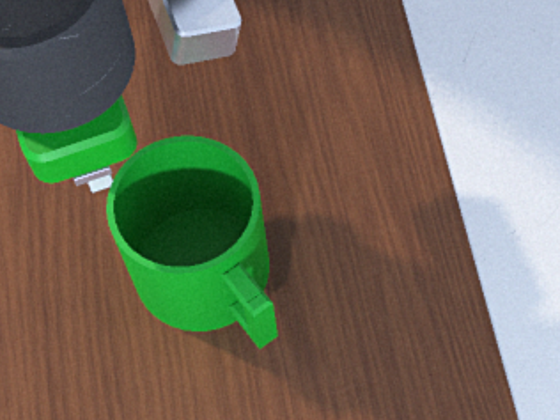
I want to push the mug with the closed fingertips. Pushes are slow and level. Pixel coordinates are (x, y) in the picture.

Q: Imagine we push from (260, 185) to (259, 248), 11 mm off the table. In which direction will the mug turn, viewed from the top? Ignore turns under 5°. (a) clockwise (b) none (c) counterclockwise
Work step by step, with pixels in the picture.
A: In the picture, it goes mostly down.
The center of mass is at (200, 250). Projected to the push's height, it's at (205, 267).
The push's line passes right of the center of mass.
Pushing down, right of the center of mass, turns it clockwise.
Answer: a
